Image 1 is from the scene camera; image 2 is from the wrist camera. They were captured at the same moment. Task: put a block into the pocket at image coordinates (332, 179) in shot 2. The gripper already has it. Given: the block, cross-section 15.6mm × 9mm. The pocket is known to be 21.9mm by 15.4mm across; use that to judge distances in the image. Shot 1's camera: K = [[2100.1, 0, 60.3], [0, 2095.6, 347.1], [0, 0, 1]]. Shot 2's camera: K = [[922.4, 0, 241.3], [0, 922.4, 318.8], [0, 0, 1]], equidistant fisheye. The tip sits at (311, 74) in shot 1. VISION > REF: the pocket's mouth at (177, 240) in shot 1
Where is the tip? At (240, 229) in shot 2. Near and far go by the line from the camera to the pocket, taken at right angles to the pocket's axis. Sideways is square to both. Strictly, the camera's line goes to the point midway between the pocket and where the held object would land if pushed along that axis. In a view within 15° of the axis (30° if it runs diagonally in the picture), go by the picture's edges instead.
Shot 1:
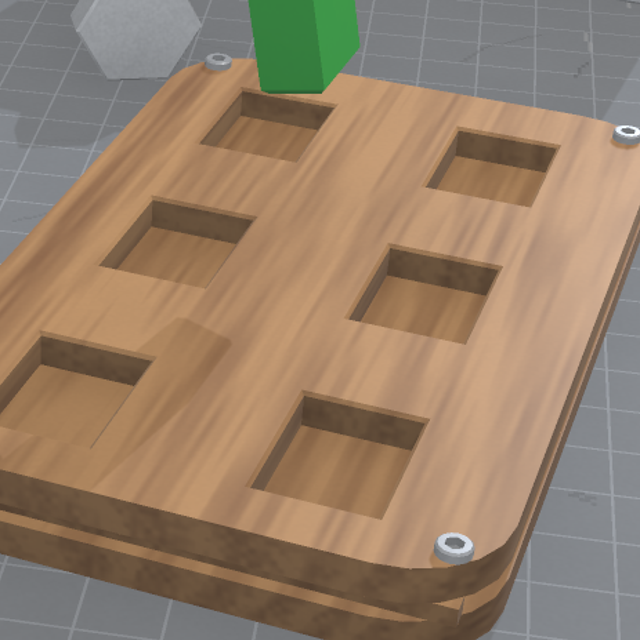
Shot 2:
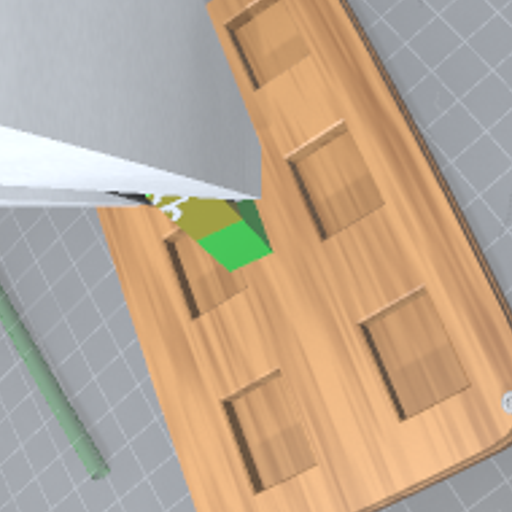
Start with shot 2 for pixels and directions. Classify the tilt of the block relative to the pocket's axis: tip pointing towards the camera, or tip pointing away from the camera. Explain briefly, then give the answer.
If it were straight, the block would be seen about 35° from end-on
It's seen about 30° from end-on
Its tail end leans 35 - 30 = 5° towards the camera, so its tip points away from the camera
So: Away
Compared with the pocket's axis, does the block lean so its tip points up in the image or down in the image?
Down
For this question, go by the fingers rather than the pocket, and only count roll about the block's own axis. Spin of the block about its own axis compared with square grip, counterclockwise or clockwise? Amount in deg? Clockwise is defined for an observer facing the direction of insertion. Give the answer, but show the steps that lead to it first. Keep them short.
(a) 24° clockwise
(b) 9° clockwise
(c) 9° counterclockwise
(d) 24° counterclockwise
Across its tip, its midline runs from (223, 236) to (258, 221)
Square in the fingers, that would run from (223, 229) to (258, 228)
So it's rolled about 24° counterclockwise
So: d
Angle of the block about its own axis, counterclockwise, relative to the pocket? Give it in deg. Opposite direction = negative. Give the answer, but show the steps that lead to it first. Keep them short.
Across its tip, its midline runs from (223, 236) to (258, 221)
Matched to the pocket, that would run from (224, 237) to (257, 220)
So it's rolled about 2° clockwise
So: -2
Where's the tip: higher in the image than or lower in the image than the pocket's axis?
Lower
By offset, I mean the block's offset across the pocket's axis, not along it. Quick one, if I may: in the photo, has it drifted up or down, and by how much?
Down, 18.1 mm
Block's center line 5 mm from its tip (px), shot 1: (307, 40)
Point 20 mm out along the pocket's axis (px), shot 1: (184, 110)
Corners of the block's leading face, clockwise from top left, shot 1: (303, 55), (352, 55), (321, 94), (269, 94)
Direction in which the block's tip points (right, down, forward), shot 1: [0.17, 0.87, 0.45]
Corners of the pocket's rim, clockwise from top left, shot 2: (285, 157), (342, 120), (383, 202), (322, 239)
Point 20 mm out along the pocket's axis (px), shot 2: (288, 148)
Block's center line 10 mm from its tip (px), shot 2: (221, 209)
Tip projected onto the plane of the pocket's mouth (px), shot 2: (297, 256)
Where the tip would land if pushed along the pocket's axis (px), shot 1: (298, 225)
